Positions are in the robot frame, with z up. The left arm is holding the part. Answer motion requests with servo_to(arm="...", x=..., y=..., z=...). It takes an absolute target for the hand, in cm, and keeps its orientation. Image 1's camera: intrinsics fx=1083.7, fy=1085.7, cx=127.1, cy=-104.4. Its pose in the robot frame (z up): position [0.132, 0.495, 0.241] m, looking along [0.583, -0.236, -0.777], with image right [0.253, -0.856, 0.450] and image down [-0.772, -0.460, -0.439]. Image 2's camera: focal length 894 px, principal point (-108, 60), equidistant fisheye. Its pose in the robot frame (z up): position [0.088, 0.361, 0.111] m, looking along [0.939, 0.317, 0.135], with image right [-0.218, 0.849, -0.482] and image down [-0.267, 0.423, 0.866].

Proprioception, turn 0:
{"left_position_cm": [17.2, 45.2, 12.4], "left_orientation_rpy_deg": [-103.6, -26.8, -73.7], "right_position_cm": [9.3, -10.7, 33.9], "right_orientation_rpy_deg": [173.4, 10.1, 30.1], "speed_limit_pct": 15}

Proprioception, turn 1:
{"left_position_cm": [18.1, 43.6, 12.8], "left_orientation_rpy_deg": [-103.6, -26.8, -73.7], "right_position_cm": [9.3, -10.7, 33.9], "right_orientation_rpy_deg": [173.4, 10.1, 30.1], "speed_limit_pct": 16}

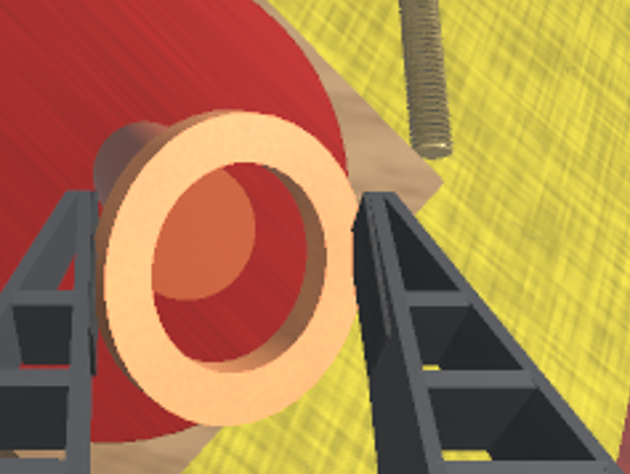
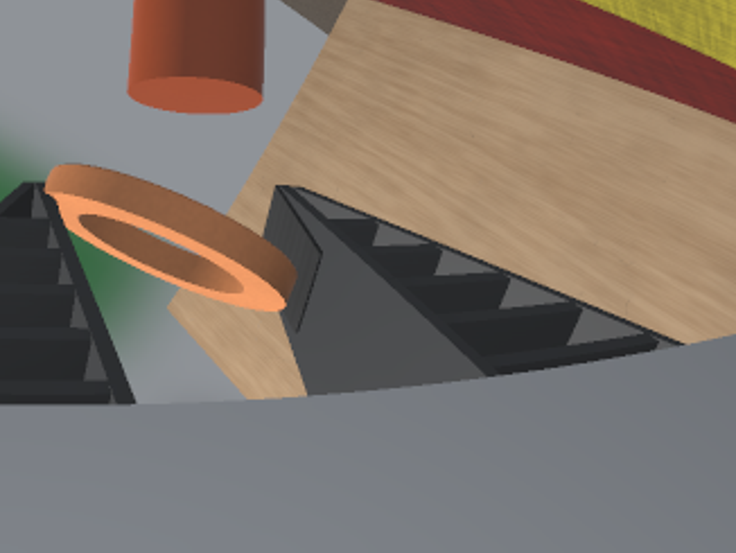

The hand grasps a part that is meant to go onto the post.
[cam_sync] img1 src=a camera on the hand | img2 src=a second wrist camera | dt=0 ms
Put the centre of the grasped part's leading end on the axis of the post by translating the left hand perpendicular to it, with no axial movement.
servo_to(arm="left", x=18.1, y=43.7, z=12.7)
